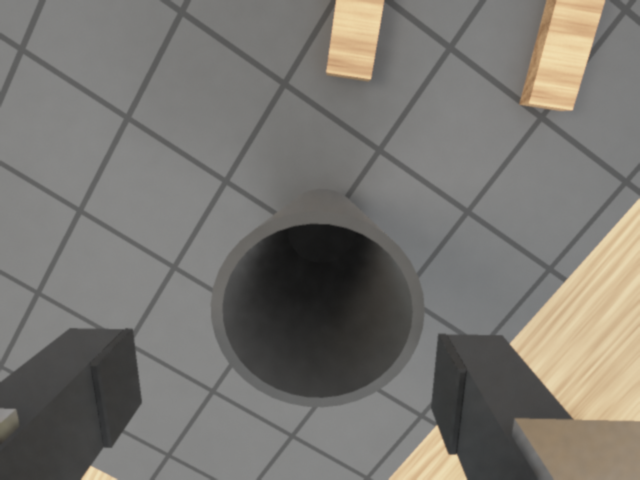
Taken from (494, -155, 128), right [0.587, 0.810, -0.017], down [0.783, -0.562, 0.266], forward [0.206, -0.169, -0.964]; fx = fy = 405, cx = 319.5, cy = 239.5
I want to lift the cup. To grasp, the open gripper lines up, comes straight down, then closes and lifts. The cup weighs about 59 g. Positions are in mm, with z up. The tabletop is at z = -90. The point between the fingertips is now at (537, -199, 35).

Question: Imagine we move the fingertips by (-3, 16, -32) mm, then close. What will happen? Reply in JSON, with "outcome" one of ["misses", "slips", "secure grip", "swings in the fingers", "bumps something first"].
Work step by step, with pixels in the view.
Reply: Open fingertips: (210, 279) and (444, 283)
Their height above the table: 93 mm
Way in: clear.
The fingers overlap it by 15 mm from their tips.
Width at the pads: 62 mm
Once gripped, the pads press on it head-on.
Weight: about 59 g
Center of mass: (320, 258), 6 mm horizontally from the middle of where it's gripped
The pads can hold that.
Answer: {"outcome": "secure grip"}

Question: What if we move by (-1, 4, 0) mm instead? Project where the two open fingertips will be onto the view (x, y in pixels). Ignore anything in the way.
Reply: (146, 355) and (444, 360)

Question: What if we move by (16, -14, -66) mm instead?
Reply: (209, 321) and (386, 324)

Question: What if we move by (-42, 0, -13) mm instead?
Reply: (55, 229) and (339, 232)

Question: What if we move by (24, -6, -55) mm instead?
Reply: (228, 340) and (417, 344)
